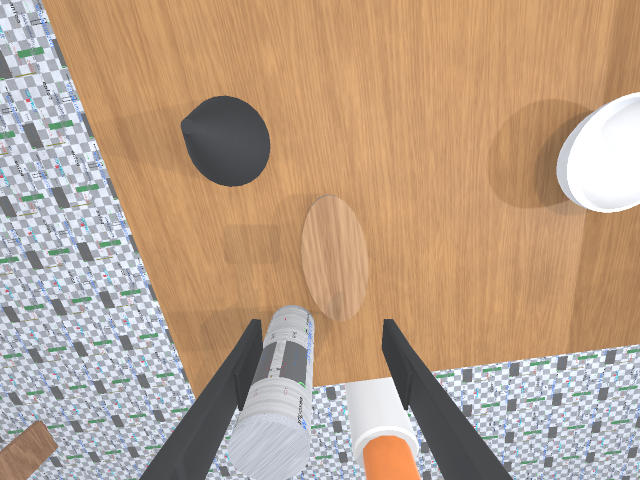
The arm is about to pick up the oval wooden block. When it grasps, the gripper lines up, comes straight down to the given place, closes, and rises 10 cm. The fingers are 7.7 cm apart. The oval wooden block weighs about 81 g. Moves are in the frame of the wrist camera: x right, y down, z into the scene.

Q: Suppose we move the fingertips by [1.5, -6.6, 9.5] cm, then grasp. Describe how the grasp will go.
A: It's held firmly, and lifts cleanly.
